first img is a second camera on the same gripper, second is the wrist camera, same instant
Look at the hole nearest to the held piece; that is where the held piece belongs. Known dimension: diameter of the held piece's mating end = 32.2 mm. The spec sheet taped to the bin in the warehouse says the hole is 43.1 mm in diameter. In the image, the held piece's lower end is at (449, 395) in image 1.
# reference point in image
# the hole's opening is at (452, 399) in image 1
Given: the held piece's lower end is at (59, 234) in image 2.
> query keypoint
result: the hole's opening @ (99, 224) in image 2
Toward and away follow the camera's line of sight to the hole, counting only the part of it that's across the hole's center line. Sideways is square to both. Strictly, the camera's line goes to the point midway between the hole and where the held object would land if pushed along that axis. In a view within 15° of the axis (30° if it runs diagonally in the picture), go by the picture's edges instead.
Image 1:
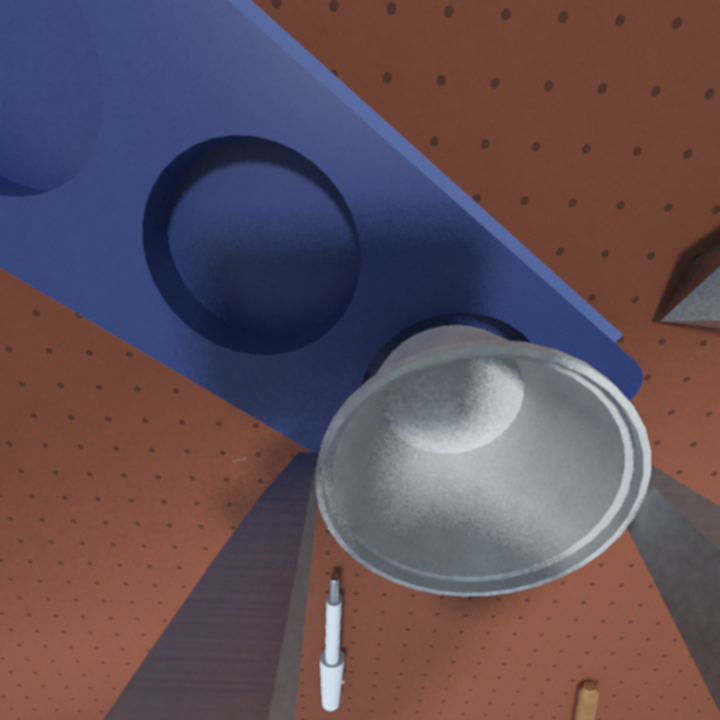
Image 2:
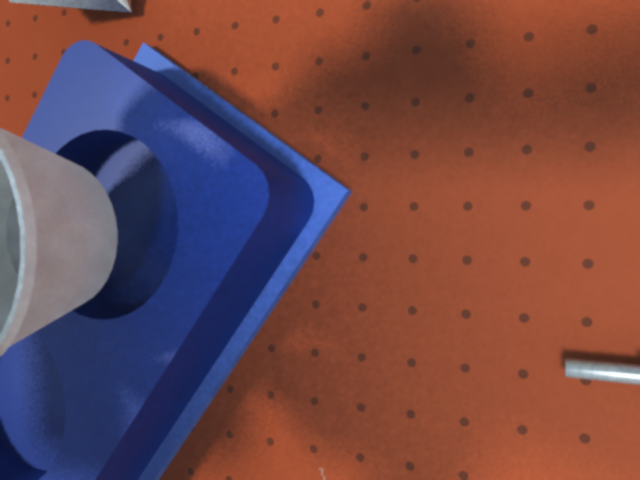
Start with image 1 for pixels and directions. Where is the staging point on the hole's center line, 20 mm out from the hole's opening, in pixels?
(471, 456)

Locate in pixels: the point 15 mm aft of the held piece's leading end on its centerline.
(461, 438)

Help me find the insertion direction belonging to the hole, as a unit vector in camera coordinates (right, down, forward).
[0.01, -0.45, 0.89]

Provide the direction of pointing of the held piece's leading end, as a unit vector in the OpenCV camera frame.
[0.05, -0.45, 0.89]

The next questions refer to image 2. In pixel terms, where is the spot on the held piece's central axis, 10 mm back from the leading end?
(18, 236)

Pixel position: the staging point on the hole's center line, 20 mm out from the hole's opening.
(19, 221)

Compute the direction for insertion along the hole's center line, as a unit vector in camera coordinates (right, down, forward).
[0.36, 0.00, 0.93]

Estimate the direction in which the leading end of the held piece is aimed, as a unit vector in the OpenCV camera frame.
[0.36, -0.04, 0.93]

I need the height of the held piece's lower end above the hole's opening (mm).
6.2 mm

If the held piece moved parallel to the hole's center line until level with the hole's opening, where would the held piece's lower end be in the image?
(82, 234)

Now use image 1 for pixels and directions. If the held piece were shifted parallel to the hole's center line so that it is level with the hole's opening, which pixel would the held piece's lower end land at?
(444, 380)

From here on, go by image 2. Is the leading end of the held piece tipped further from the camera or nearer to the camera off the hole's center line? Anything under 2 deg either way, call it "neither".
neither

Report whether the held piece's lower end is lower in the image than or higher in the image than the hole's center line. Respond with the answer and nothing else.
lower

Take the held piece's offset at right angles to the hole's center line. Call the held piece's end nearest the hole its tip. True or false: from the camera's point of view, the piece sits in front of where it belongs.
False

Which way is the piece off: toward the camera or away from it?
Away from the camera, 5.0 mm.

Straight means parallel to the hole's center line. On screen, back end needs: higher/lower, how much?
Higher, 2°

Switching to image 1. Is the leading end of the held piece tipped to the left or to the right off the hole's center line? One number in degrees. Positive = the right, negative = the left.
2

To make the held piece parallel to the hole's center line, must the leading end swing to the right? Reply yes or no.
no
